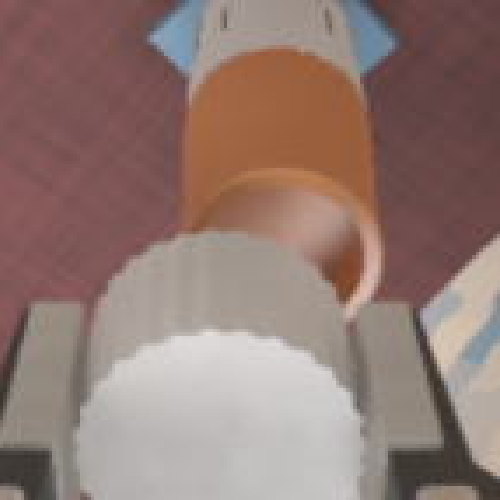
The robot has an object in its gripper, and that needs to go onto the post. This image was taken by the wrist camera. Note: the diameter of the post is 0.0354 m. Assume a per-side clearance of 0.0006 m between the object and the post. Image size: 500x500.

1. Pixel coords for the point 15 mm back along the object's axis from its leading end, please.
[219, 401]
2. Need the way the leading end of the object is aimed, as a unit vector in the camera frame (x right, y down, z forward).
[0.00, -0.38, 0.93]
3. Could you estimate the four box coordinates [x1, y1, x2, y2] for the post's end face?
[184, 174, 379, 342]
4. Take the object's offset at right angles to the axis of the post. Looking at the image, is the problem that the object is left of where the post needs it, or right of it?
It's left of it.
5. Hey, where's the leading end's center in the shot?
[219, 341]
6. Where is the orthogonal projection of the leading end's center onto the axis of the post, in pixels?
[284, 325]
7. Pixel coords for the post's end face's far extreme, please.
[280, 342]
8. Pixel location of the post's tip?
[281, 261]
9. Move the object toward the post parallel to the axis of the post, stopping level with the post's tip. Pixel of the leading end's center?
[222, 275]
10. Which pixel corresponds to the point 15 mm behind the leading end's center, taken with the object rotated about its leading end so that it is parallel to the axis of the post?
[217, 402]
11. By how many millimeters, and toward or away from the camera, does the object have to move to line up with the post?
3.1 mm toward the camera.
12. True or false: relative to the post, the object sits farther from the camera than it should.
True
